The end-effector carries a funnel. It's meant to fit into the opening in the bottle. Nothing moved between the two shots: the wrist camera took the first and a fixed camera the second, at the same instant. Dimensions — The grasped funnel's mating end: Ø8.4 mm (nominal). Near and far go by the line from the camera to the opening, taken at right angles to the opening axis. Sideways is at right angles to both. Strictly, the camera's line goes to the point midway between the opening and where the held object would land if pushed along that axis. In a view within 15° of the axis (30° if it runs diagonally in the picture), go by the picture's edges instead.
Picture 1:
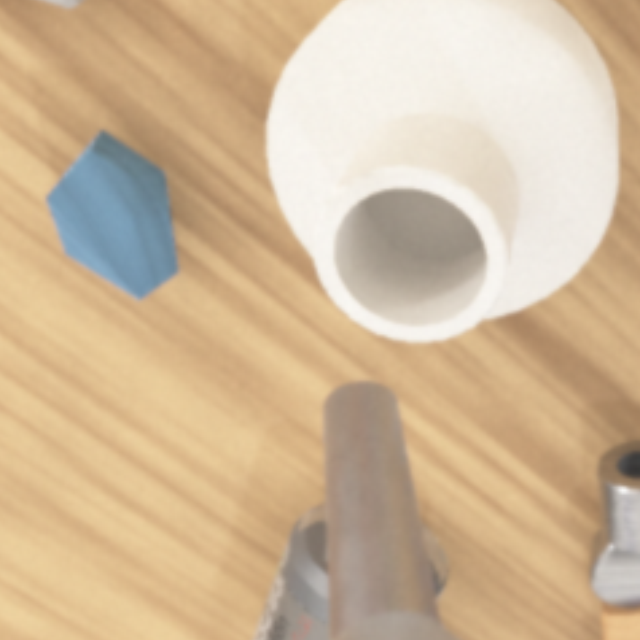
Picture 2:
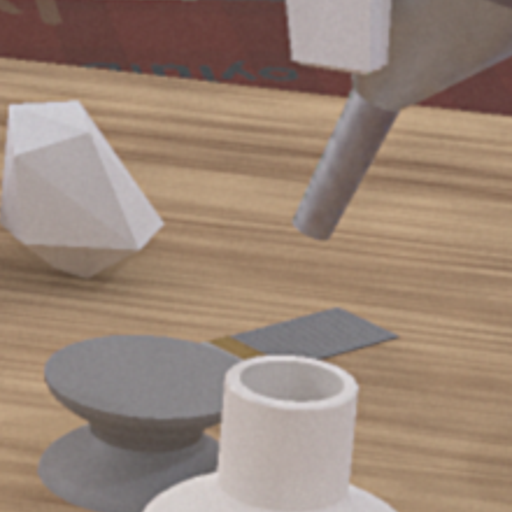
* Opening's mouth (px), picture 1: x=411, y=259
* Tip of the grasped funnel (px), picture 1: x=360, y=406
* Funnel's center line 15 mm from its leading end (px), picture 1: x=375, y=539
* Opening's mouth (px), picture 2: x=291, y=380
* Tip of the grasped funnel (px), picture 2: x=310, y=229
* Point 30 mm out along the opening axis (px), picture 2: x=307, y=208
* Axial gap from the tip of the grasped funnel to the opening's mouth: 27 mm
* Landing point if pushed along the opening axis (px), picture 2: x=297, y=385
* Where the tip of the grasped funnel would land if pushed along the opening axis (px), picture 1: x=408, y=274
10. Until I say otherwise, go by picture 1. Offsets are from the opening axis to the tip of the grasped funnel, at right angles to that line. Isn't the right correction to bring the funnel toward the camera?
Yes
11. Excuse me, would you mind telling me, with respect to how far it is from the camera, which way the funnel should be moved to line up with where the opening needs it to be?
Nearer the camera
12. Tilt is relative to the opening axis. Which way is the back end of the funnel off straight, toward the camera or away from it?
Away from the camera, by 8°.
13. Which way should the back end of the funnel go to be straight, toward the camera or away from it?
Toward the camera, by 8°.
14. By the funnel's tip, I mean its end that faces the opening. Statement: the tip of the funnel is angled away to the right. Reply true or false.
false
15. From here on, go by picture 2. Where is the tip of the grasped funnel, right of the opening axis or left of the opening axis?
Right
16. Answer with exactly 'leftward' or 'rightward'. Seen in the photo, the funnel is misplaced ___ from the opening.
rightward
